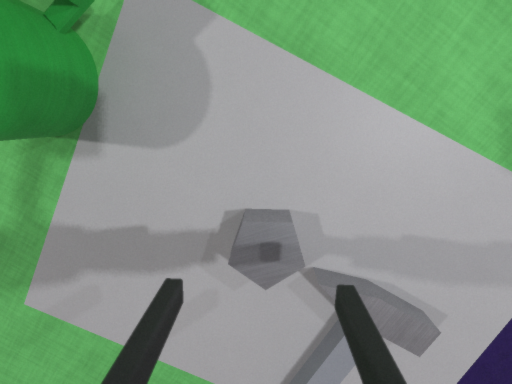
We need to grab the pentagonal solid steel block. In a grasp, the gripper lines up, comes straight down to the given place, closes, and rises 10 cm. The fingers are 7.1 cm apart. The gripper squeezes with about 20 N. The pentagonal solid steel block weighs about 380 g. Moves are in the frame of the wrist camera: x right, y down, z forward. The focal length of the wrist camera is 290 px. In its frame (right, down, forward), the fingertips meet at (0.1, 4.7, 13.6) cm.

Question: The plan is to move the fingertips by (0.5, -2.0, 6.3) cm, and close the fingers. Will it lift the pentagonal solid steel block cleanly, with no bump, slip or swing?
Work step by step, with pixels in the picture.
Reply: Open fingertips: (214, 229) and (317, 232)
Their height above the table: 1.7 cm
Way in: clear.
The fingers overlap it by 1.1 cm from their tips.
Width at the pads: 4.1 cm
Once gripped, the pads press on it about 20° from head-on.
Weight: about 380 g
Center of mass: (266, 244), 1.1 cm horizontally from the middle of where it's gripped
The pads can hold that.
Answer: Yes

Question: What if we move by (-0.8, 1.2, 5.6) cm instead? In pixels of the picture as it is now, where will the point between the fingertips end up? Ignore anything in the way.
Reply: (245, 281)

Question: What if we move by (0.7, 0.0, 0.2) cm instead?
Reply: (272, 291)

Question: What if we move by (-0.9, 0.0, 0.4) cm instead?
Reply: (239, 289)

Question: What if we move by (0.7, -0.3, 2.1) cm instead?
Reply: (271, 274)
